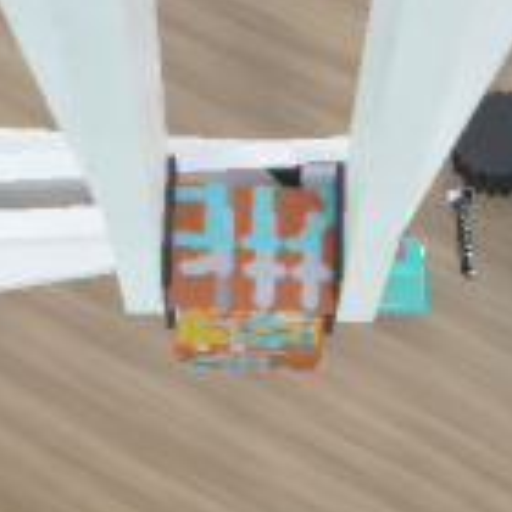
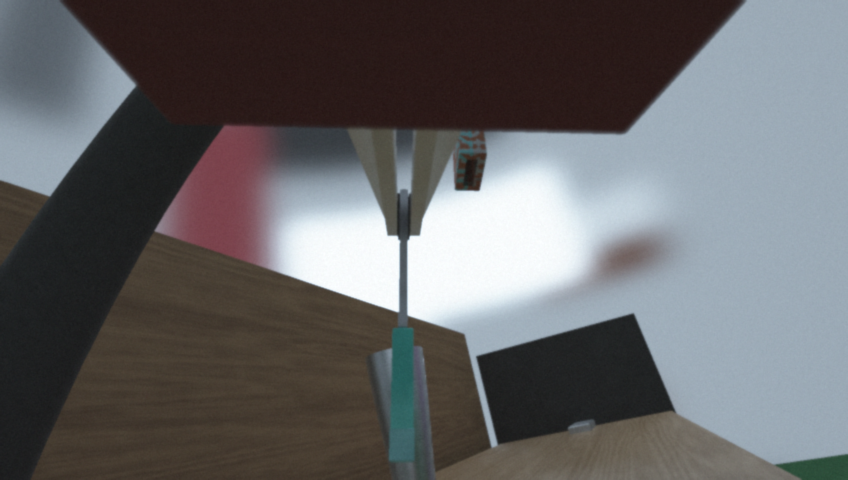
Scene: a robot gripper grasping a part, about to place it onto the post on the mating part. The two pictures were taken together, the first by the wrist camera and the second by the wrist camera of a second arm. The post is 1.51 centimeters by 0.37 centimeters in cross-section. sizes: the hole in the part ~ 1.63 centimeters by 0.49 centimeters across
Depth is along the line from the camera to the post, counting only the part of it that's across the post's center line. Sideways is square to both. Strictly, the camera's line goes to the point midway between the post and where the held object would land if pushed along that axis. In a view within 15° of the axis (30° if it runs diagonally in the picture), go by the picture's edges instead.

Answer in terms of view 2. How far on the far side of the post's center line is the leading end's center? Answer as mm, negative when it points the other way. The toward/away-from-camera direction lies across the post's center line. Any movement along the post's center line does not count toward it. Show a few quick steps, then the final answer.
View 2: leading end at [470, 173], post at [404, 197]
View 1: leading end at [248, 334], post at [344, 170]
Let g be the gap along the axis, d the offset away from view 2's camera, and s the offset to the right in view 2
s ≈ 30.9 mm
In view 2 it looks 11.0 mm out along the axis: 0.84 g - 0.55 d + 0.05 s = 11.0
In view 1 it looks -24.6 mm across the axis (right is positive): 0.91 d - 0.41 s = -24.6
Solving: g = 2.7 mm, d = -13.1 mm
So: -13.1

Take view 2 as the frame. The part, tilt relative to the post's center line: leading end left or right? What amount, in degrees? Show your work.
Leading end at [470, 173]
20 mm back along its center line: [467, 144]
If it were straight, that would be at [467, 138]
The difference has a component of 0.9 px right
At about 2.11 px/mm, that's 0.9 / 2.11 = 0.4 mm
Its tail end leans asin(0.4 / 20) = 1° that way, so its leading end points left
So: 1° left

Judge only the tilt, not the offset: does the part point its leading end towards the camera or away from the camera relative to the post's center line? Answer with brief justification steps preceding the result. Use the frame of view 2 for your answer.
Leading end at [470, 173]
20 mm back along its center line: [467, 144]
If it were straight, that would be at [467, 138]
The difference has a component of 4.8 px away from the camera
At about 1.42 px/mm, that's 4.8 / 1.42 = 3.4 mm
Its tail end leans asin(3.4 / 20) = 10° that way, so its leading end points towards the camera
So: towards
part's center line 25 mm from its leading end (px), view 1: [249, 312]
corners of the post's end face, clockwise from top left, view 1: [306, 165], [381, 164], [381, 174], [306, 175]
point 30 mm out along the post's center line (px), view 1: [325, 115]
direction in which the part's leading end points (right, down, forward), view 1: [-0.07, 0.14, 0.99]
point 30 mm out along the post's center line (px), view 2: [404, 147]
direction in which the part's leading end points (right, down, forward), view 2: [-0.01, 0.80, -0.60]
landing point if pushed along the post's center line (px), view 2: [470, 178]
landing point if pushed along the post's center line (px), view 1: [250, 337]

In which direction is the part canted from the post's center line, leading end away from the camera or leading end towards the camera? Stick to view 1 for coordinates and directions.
away

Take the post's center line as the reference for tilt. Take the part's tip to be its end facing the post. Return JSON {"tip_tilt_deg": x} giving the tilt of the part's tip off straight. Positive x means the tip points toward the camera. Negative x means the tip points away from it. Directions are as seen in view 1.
{"tip_tilt_deg": -7}
